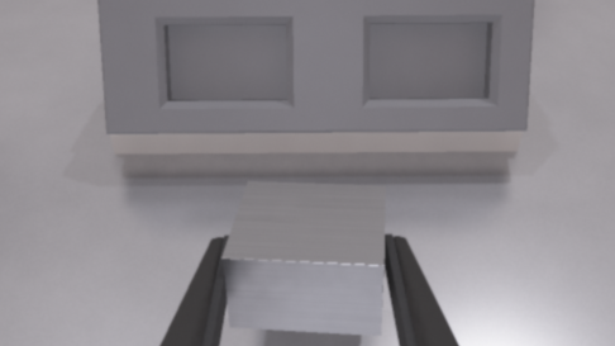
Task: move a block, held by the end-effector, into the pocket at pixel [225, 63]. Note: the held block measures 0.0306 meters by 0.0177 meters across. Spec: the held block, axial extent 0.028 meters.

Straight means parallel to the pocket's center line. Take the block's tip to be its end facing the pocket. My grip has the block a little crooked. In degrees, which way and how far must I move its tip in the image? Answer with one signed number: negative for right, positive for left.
6°

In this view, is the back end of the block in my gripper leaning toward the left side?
Yes

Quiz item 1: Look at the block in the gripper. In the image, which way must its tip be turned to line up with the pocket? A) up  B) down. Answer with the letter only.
B

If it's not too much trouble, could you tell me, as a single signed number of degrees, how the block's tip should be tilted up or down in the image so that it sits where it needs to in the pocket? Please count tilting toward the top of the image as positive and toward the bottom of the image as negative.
-20°

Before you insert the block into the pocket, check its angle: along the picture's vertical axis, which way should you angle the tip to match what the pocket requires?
Down

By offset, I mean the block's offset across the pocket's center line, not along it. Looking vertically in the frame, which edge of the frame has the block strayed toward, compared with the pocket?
The bottom edge

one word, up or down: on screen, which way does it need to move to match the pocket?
up

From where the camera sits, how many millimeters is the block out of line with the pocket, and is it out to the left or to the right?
25.1 mm, to the right
